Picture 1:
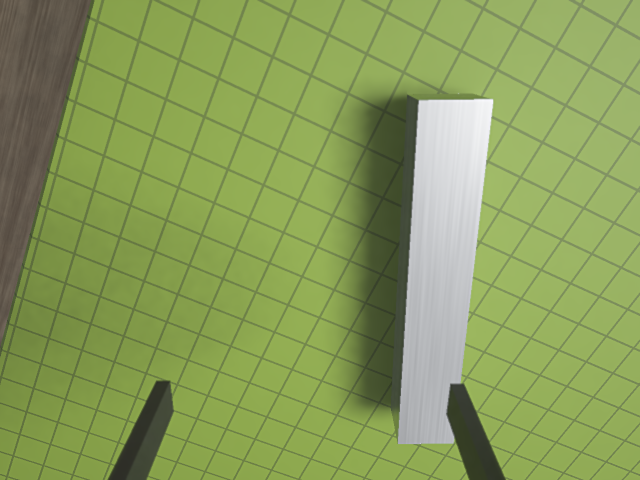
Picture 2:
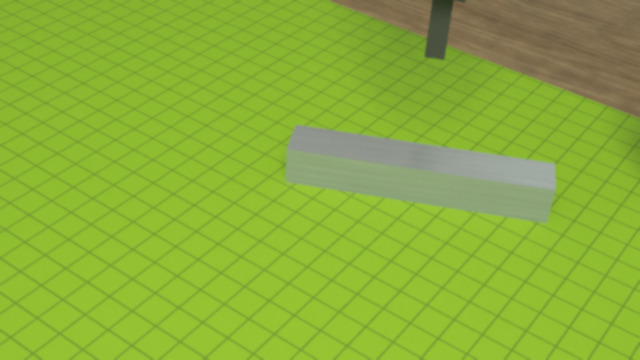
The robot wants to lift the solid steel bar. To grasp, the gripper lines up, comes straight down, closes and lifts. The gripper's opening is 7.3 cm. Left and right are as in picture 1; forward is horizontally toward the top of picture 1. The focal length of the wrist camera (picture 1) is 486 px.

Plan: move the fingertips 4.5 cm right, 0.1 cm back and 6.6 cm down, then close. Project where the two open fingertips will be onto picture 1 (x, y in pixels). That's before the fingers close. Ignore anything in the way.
[335, 285] and [521, 287]

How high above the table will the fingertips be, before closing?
1.2 cm

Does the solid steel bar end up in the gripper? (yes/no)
yes
